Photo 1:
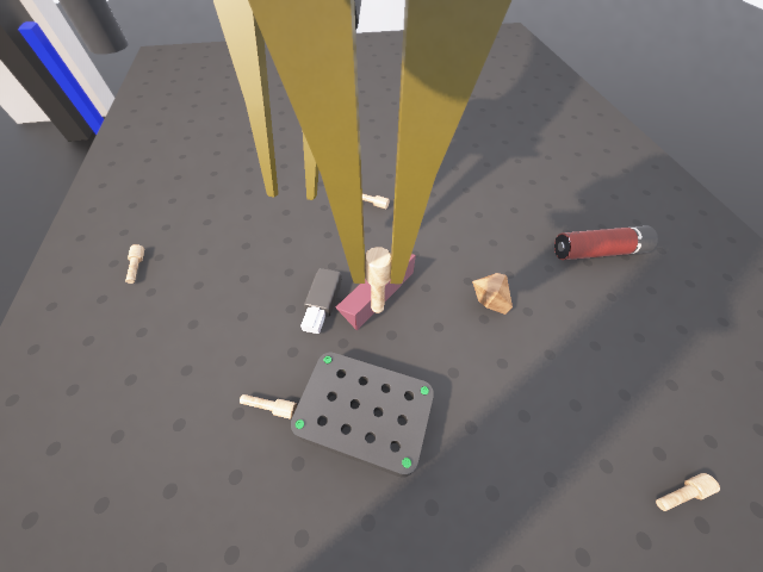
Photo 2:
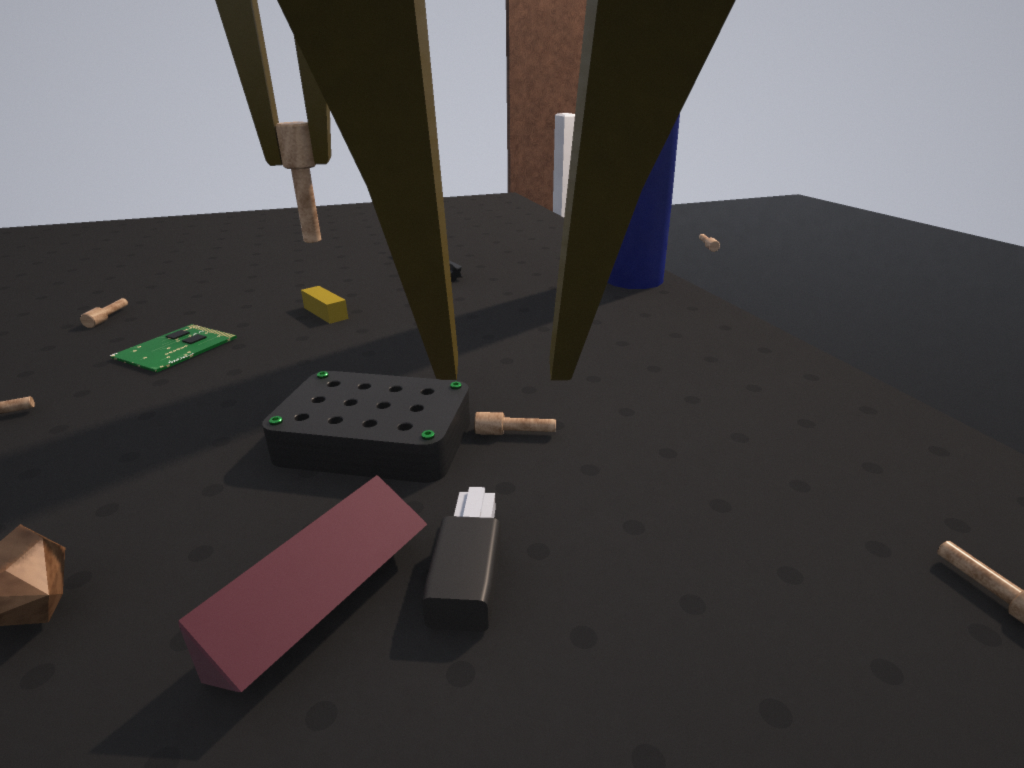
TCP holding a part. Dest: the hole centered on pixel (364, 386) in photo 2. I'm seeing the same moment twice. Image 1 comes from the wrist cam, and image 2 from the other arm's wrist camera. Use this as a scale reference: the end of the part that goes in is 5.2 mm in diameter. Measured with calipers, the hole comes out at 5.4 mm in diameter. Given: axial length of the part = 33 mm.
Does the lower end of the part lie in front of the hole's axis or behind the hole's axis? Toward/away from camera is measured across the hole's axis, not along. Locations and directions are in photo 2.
in front

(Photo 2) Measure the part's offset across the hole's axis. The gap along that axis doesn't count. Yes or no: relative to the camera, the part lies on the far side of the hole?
No

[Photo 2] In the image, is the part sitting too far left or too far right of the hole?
Left

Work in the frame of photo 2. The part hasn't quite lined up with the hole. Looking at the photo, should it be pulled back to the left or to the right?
It should be pulled back to the right.
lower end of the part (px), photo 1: [377, 307]
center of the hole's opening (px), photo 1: [370, 437]
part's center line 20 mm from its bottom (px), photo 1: [378, 278]
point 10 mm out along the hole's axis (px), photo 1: [370, 433]
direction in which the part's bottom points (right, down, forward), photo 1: [-0.01, 0.58, 0.82]
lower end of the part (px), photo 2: [312, 240]
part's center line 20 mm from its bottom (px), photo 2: [300, 171]
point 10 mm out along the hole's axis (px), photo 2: [361, 364]
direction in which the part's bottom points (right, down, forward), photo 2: [0.01, 0.88, 0.48]
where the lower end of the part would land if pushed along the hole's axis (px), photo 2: [345, 435]
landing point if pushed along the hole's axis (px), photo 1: [377, 368]

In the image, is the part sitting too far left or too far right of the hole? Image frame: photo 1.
Right

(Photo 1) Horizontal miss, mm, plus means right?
4.8 mm
